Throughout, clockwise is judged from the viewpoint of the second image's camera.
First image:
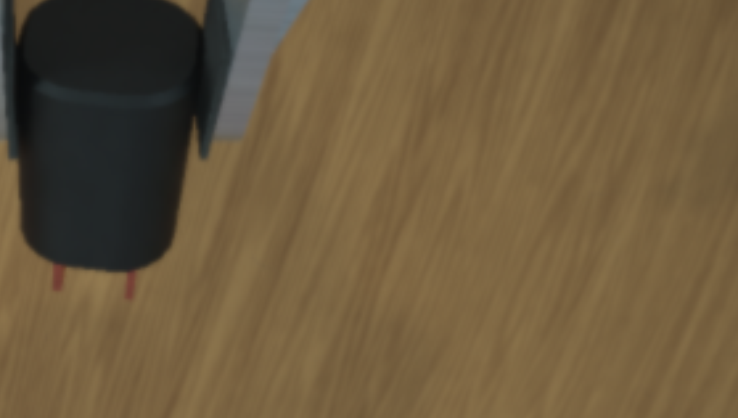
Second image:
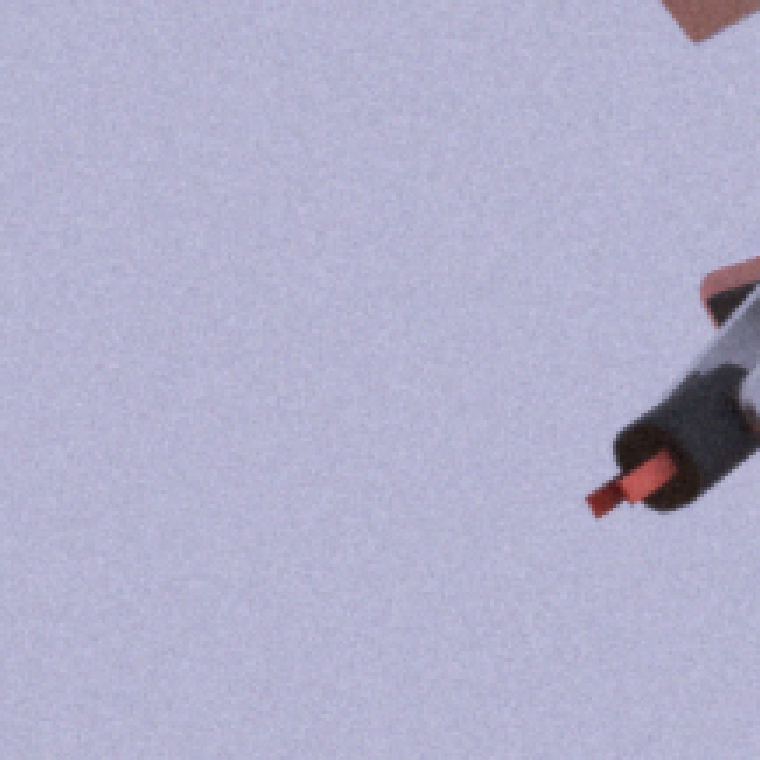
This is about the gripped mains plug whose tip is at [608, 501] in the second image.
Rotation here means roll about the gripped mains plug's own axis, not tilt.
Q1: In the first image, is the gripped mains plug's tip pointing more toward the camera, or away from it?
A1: away
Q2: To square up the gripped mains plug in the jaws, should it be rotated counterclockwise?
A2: no
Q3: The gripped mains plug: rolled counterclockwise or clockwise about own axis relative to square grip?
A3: counterclockwise
